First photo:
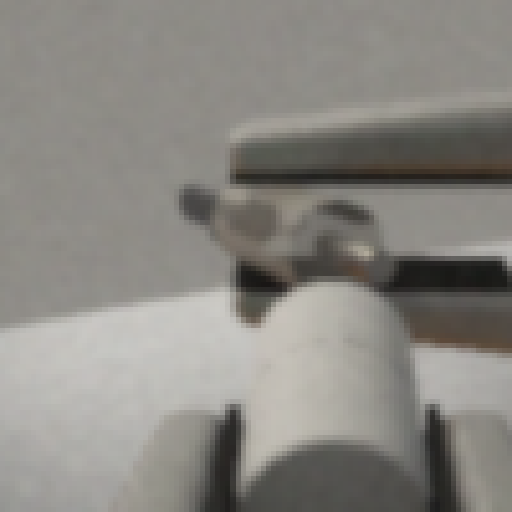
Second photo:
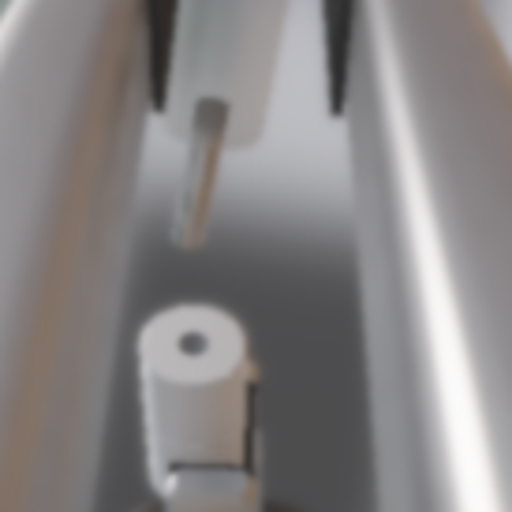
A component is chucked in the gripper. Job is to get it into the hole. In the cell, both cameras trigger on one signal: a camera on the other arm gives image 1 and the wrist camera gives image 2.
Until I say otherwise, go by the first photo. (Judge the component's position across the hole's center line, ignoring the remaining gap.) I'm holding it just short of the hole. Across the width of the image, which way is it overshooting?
To the right.
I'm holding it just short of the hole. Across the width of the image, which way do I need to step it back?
To the left.
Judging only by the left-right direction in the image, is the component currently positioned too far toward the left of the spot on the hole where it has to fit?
No
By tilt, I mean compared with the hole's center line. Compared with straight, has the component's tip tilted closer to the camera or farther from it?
Closer to the camera.
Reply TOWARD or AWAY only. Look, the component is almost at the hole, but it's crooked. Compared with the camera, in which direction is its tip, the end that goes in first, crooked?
TOWARD
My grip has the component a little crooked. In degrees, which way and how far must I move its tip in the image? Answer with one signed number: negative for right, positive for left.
18.8°
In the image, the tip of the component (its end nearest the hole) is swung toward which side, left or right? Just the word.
right
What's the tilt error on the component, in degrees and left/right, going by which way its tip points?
18.8° right
